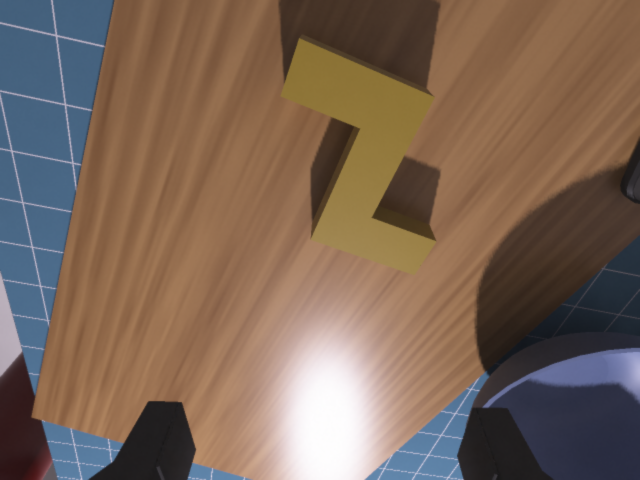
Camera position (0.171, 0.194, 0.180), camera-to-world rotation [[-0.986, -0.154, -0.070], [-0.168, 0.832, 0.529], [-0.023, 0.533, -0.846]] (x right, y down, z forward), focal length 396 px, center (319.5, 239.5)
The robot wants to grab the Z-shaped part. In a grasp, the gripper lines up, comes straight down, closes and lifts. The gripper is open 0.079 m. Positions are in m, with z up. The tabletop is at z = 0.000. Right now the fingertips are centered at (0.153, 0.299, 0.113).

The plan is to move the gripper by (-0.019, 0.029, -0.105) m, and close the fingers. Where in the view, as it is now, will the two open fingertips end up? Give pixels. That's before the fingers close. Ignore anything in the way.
(281, 285) and (423, 287)

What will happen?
The fingers miss it, and close on air.
